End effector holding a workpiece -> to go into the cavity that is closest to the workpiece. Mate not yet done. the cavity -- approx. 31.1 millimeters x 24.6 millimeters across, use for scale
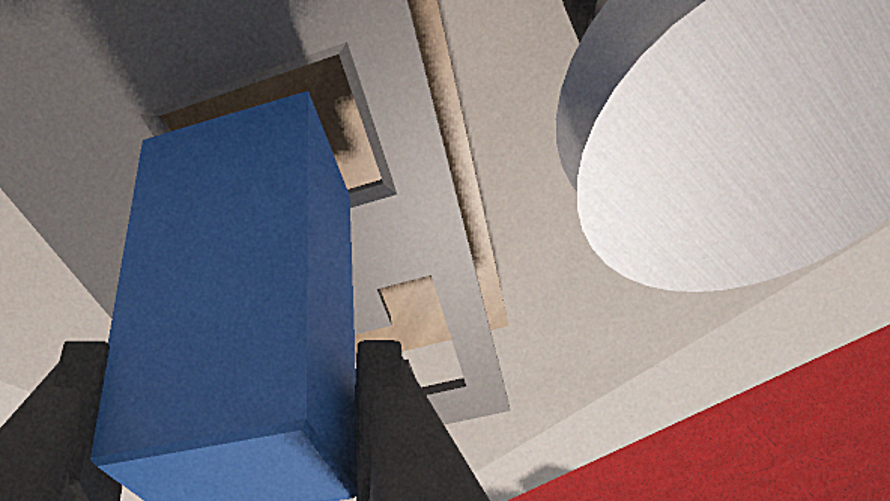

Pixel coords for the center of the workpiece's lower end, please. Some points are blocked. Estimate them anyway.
[250, 165]
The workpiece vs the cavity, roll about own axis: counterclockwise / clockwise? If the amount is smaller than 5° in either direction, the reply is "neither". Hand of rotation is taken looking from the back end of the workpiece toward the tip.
neither
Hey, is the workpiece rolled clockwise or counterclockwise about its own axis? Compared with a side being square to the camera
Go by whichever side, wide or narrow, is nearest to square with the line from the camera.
counterclockwise
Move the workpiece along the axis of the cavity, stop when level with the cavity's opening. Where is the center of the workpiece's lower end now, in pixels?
[252, 143]
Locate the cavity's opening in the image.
[275, 156]
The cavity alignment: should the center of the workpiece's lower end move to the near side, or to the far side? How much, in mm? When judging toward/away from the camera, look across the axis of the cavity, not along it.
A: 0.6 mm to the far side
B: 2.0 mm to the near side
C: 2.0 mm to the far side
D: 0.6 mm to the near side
C
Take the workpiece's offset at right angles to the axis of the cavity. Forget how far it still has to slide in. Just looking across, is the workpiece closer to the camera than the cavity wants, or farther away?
closer
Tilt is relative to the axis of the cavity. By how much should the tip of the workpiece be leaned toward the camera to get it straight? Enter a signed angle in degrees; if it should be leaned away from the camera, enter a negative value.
-6°
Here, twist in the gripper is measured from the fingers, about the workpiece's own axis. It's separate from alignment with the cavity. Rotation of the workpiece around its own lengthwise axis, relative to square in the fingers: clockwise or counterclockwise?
counterclockwise
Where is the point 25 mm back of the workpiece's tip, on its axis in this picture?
[243, 283]
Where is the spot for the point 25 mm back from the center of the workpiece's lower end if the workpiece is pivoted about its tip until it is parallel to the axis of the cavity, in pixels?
[242, 271]
